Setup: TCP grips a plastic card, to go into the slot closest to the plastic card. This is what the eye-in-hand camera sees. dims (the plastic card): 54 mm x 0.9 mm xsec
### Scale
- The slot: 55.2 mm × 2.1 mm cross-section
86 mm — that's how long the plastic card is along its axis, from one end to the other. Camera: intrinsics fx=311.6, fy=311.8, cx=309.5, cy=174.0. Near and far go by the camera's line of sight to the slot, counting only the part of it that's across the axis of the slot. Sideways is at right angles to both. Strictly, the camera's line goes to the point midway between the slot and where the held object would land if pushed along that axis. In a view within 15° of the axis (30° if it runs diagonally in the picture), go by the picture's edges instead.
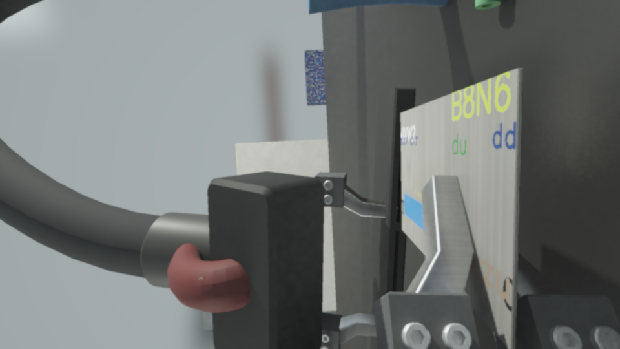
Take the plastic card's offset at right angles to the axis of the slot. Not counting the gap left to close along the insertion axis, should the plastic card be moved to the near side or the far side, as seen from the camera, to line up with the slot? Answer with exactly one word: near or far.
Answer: far
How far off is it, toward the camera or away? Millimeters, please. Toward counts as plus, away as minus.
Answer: +4 mm
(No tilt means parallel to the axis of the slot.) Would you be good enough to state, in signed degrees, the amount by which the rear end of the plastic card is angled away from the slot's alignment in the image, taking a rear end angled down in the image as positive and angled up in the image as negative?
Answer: -2°
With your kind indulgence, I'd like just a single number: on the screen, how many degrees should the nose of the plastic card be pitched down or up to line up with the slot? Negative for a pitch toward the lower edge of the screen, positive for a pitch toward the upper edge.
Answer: +2°
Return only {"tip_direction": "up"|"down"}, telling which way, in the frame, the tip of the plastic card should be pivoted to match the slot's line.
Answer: {"tip_direction": "up"}
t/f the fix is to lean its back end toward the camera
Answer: false
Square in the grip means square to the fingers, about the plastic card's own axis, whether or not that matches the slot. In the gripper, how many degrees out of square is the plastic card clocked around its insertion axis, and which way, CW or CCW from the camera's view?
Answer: 3° CCW
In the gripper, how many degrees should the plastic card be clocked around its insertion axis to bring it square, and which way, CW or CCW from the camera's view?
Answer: 3° CW
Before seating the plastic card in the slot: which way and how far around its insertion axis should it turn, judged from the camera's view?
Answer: clockwise 3°
